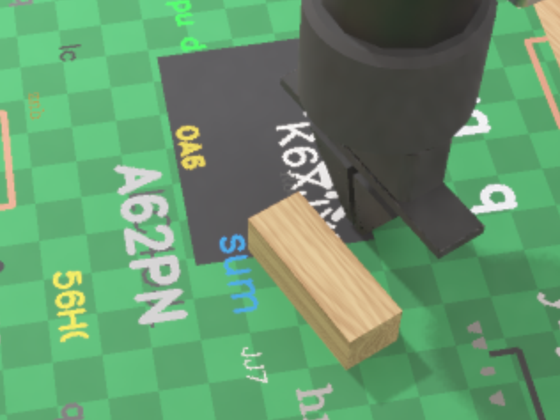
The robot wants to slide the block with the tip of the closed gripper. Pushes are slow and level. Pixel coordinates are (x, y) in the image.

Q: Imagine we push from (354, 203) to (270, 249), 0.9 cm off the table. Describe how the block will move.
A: It slides, and turns counterclockwise by about 40° (seen from above).
